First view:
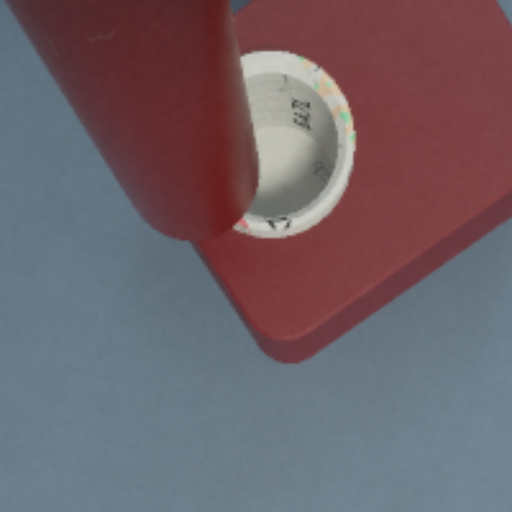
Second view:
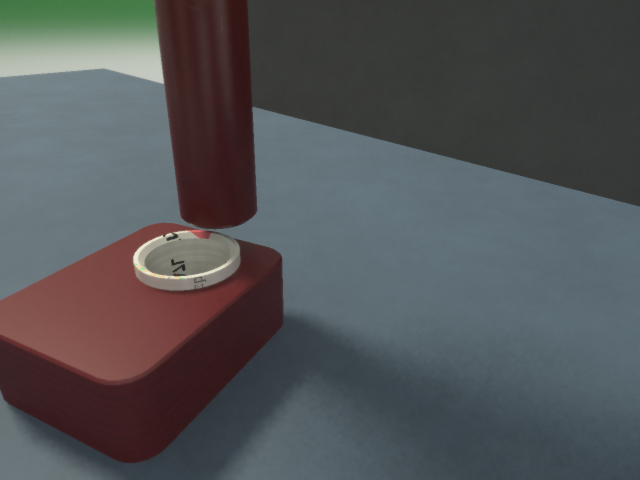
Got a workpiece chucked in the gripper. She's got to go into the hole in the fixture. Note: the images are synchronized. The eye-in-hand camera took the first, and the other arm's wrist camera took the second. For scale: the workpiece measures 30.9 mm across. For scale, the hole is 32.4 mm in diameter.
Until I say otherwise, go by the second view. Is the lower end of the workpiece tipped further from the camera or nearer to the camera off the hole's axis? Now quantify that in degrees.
0°
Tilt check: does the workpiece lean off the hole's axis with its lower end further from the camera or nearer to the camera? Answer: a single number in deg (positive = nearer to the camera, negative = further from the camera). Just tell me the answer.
0
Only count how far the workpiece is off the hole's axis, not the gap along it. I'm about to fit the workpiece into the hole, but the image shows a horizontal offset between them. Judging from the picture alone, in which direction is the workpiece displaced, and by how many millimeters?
Right, 14 mm.
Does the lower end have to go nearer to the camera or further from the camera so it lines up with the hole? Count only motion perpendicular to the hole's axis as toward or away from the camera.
Nearer
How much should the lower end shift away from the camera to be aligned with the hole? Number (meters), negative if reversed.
-0.014
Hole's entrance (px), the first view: [269, 141]
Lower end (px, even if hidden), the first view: [192, 173]
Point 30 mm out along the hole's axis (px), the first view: [259, 68]
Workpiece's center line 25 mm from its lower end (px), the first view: [170, 116]
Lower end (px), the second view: [219, 215]
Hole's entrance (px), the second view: [187, 252]
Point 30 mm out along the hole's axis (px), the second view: [178, 178]
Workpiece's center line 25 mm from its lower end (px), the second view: [214, 155]
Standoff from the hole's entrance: 0.008 m
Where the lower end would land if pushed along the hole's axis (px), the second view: [221, 233]
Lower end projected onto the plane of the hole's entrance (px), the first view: [198, 188]
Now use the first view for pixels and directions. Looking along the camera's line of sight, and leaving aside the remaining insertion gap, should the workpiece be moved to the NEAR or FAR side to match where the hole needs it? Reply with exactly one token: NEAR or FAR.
FAR
